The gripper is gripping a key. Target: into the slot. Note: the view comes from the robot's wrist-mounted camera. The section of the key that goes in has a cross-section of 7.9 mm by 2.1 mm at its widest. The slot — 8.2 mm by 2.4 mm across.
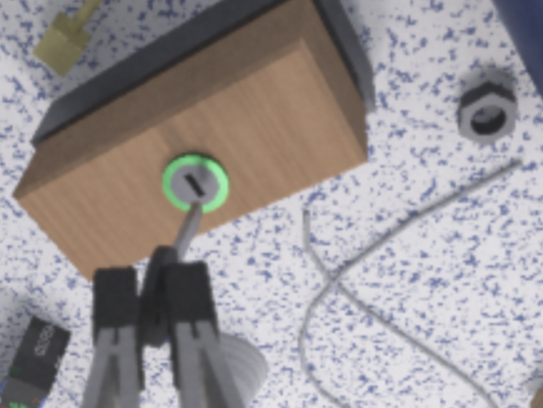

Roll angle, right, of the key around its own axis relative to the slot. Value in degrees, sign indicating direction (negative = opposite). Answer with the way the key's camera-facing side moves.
31

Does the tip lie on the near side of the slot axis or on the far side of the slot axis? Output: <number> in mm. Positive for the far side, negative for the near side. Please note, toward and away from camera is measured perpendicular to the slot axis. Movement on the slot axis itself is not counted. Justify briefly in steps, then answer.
Tip at (199,207), slot at (194,185)
Gap along the axis ≈ 7.1 mm
Pushed straight in, it lands at (202,192)
Its miss has a component of 5.3 px to the far side
Scale that way ≈ 3.03 px/mm
Offset = 5.3 / 3.03 = 1.7 mm
Answer: 1.7

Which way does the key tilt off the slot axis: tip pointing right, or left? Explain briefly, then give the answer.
Tip at (199,207)
30 mm back along its center line: (169,276)
If it were straight, that would be at (182,279)
The difference has a component of 14.0 px left
At about 4.12 px/mm, that's 14.0 / 4.12 = 3.4 mm
Its back end leans asin(3.4 / 30) = 7° that way, so its tip points right
Answer: right

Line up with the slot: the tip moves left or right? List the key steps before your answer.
Tip at (199,207), slot at (194,185)
Gap along the axis ≈ 7.1 mm
Pushed straight in, it lands at (202,192)
Its miss has a component of 9.5 px right
Scale that way ≈ 3.62 px/mm
Offset = 9.5 / 3.62 = 2.6 mm
Answer: left
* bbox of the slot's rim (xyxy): [183, 172, 206, 198]
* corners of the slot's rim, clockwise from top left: (183,175), (190,172), (206,194), (199,198)
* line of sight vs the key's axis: 37°
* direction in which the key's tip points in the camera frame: [0.27, -0.67, 0.69]
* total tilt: 7°
